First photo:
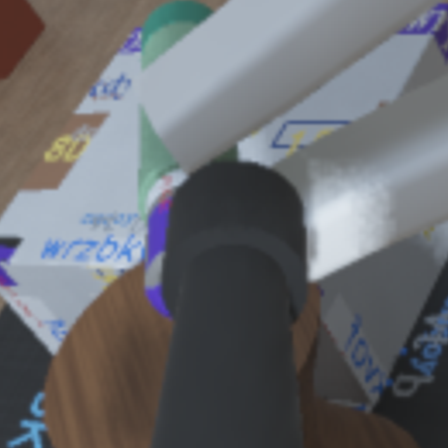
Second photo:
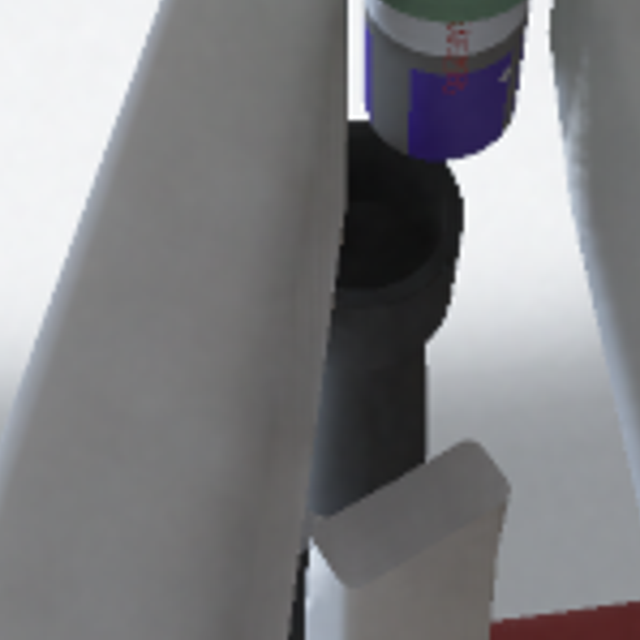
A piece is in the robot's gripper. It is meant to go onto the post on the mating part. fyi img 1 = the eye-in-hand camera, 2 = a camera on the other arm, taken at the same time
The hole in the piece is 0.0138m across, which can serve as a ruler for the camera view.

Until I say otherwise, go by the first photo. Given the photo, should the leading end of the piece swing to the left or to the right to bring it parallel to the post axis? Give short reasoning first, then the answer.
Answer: Leading end at (236, 217)
30 mm back along its center line: (231, 366)
If it were straight, that would be at (250, 362)
The difference has a component of 19.6 px to the left
At about 9.52 px/mm, that's 19.6 / 9.52 = 2.1 mm
Its tail end leans asin(2.1 / 30) = 4° that way, so its leading end points to the right
Answer: left

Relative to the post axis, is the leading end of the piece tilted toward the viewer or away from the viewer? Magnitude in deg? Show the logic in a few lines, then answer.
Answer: If it were straight, the piece would be seen about 31° from end-on
It's seen about 32° from end-on
Its tail end leans 32 - 31 = 1° away from the viewer, so its leading end points toward the viewer
Answer: toward, 1°

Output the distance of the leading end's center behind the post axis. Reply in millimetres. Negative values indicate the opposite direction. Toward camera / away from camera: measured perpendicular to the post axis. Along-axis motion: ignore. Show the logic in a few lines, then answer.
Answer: The first photo: leading end at (236, 217), post at (194, 287)
The second photo: leading end at (360, 211), post at (439, 101)
Let g be the gap along the axis, d the offset away from the first photo's camera, and s the offset to the right in the first photo
s ≈ 5.9 mm
In the first photo it looks -8.5 mm out along the axis: 0.55 g + 0.83 d - 0.03 s = -8.5
In the second photo it looks 9.3 mm out along the axis: 0.53 g - 0.45 d + 0.72 s = 9.3
Solving: g = 0.7 mm, d = -10.5 mm
Answer: -10.5

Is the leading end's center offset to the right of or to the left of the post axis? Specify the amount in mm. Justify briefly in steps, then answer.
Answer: Leading end at (236, 217), post at (194, 287)
Gap along the axis ≈ 0.7 mm
Pushed straight on, it lands at (236, 214)
Its miss has a component of 46.7 px to the right
Scale that way ≈ 7.93 px/mm
Offset = 46.7 / 7.93 = 5.9 mm
Answer: right, 5.9 mm
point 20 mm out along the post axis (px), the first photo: (198, 382)
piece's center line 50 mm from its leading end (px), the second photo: (354, 398)
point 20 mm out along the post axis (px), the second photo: (432, 213)
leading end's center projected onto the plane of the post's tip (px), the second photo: (360, 206)
